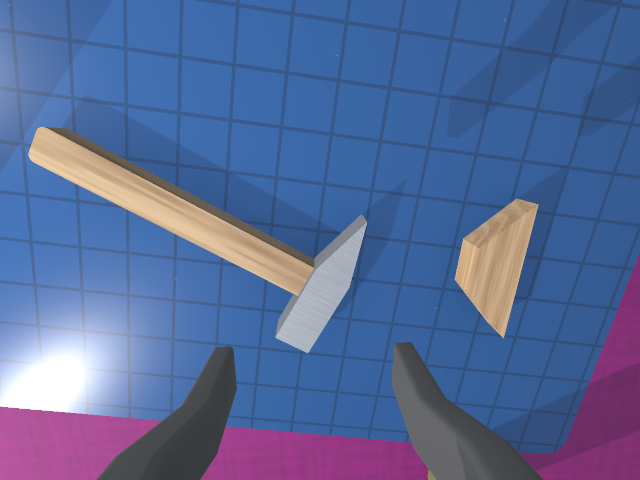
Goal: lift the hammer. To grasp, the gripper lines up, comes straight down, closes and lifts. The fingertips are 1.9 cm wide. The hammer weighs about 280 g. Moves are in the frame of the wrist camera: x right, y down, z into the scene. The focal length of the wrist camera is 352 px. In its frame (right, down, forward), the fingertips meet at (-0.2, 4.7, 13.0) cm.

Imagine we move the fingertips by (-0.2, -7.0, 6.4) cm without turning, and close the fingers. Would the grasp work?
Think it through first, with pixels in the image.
Open fingertips: (259, 198) and (364, 197)
Their height above the table: 1.2 cm
Way in: clear.
Between the pads: nothing. They close 0.3 cm to the side of it.
Answer: No

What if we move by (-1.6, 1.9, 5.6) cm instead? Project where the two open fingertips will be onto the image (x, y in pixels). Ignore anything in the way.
(230, 366) and (341, 363)

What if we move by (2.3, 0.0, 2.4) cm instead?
(300, 349) and (433, 346)

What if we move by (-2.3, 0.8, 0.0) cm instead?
(172, 392) and (330, 387)

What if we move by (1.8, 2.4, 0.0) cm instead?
(284, 434) and (441, 429)

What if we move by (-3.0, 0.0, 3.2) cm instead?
(186, 343) and (313, 340)

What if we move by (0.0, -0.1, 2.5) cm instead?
(249, 345) and (380, 342)

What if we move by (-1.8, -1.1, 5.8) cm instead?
(227, 309) and (335, 306)
